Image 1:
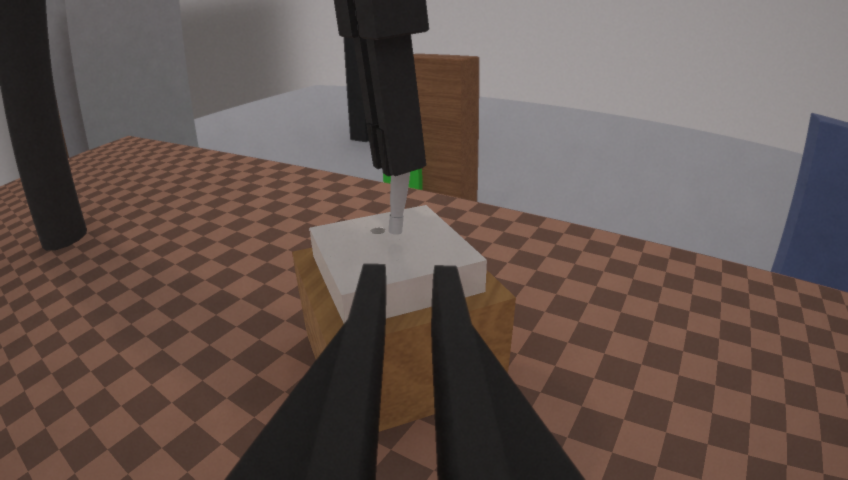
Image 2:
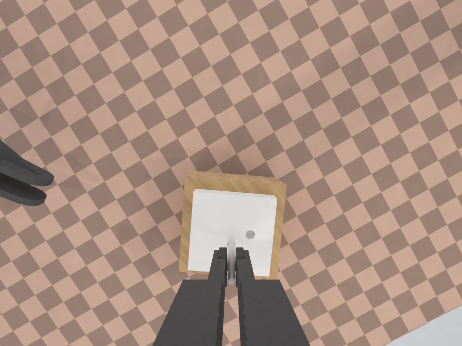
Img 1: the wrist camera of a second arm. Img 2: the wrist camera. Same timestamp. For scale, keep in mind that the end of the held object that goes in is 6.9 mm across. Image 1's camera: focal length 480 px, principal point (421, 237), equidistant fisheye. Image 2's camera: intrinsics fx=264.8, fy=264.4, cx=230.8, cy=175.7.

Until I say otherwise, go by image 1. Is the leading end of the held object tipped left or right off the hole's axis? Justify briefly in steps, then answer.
Leading end at (395, 231)
20 mm back along its center line: (398, 193)
If it were straight, that would be at (393, 194)
The difference has a component of 5.7 px right
At about 2.09 px/mm, that's 5.7 / 2.09 = 2.7 mm
Its tail end leans asin(2.7 / 20) = 8° that way, so its leading end points left
Answer: left
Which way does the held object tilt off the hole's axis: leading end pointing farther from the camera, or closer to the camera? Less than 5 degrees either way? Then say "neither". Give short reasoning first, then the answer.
If it were straight, the held object would be seen about 64° from end-on
It's seen about 67° from end-on
Its tail end leans 67 - 64 = 3° farther from the camera, so its leading end points closer to the camera
Answer: neither
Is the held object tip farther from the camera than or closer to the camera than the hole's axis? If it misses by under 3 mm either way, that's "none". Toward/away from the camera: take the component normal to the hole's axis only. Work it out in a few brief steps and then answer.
Image 1: leading end at (395, 231), hole at (378, 230)
Image 2: leading end at (231, 239), hole at (250, 234)
Let g be the gap along the axis, d the offset away from image 1's camera, and s the offset to the right in image 1
s ≈ 8.7 mm
In image 1 it looks -1.2 mm out along the axis: 0.9 g + 0.44 d - 0.01 s = -1.2
In image 2 it looks -16.6 mm across the axis (right is positive): 0.82 d - 0.58 s = -16.6
Solving: g = 5.7 mm, d = -14.1 mm
Answer: closer
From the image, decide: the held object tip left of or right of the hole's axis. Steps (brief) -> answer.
Leading end at (395, 231), hole at (378, 230)
Gap along the axis ≈ 5.7 mm
Pushed straight in, it lands at (395, 242)
Its miss has a component of 16.8 px right
Scale that way ≈ 1.95 px/mm
Offset = 16.8 / 1.95 = 8.6 mm
Answer: right
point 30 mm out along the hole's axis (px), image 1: (374, 177)
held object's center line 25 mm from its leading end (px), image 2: (231, 255)
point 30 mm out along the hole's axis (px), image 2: (253, 247)
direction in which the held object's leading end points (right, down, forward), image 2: [-0.01, -0.24, 0.97]
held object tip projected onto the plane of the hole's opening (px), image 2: (231, 237)
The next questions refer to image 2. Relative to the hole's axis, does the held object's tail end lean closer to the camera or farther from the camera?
farther
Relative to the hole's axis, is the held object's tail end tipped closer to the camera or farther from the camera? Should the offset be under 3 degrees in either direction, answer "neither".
farther
